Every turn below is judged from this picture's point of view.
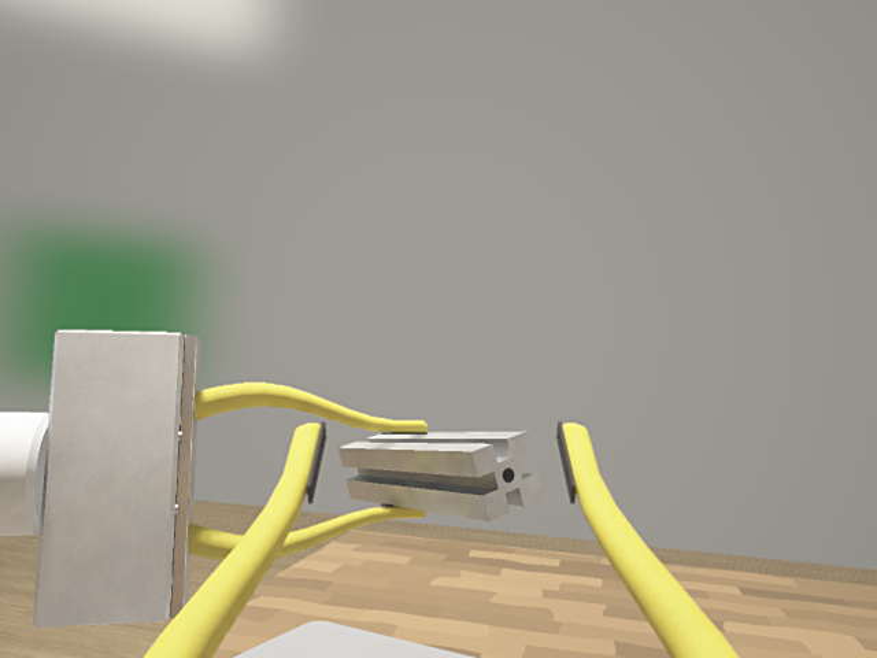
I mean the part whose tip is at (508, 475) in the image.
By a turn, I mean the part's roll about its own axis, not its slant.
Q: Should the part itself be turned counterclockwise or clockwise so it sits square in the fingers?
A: clockwise
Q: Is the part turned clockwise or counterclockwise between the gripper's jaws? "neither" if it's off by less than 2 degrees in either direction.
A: counterclockwise
